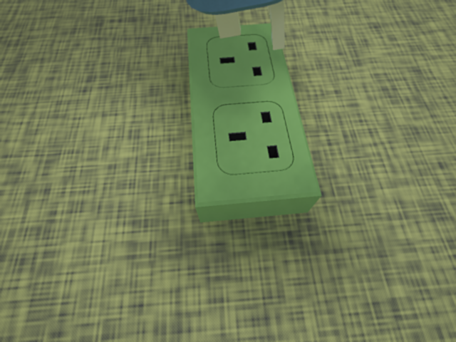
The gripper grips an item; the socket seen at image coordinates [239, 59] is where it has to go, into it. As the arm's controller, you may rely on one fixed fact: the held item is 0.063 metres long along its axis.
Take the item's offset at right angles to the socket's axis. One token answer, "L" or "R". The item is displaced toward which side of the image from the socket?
R
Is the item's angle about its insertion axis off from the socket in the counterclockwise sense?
No.
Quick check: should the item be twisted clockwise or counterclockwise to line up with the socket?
counterclockwise
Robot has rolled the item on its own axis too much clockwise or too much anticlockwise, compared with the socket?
clockwise
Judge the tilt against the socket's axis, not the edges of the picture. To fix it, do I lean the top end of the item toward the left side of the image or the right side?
Right side
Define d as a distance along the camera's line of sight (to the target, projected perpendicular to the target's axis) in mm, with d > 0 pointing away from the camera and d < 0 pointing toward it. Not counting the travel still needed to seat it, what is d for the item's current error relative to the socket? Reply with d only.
-43.5
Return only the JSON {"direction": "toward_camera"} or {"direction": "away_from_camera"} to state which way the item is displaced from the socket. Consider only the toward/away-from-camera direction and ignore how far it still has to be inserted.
{"direction": "toward_camera"}
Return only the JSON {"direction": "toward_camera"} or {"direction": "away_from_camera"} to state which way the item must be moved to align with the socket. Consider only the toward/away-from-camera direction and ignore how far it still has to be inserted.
{"direction": "away_from_camera"}
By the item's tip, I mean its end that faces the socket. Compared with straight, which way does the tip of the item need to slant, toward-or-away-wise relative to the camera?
Away from the camera
